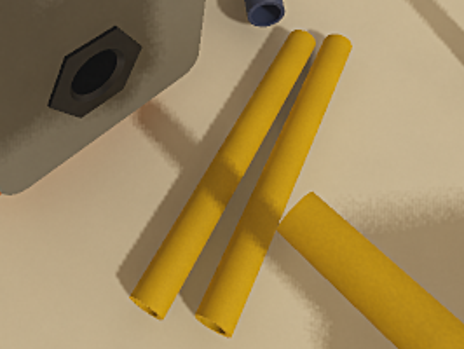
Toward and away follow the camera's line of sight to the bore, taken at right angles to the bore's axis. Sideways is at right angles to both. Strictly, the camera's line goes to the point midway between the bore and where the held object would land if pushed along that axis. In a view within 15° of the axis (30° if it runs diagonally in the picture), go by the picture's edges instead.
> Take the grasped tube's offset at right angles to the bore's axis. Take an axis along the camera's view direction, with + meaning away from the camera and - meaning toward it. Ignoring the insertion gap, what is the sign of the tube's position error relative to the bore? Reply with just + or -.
+
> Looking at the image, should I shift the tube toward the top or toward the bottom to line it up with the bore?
Shift it toward the bottom of the image.
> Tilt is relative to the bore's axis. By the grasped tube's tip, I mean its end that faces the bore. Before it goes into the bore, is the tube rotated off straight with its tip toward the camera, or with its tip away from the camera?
It's rotated with its tip away from the camera.
